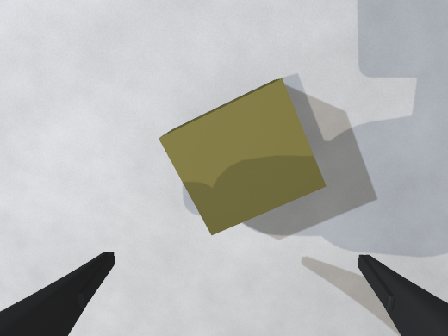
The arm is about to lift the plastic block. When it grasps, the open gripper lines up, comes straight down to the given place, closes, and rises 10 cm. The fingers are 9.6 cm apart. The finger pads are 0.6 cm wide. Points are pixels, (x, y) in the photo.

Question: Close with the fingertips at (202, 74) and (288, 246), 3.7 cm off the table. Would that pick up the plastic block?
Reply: No
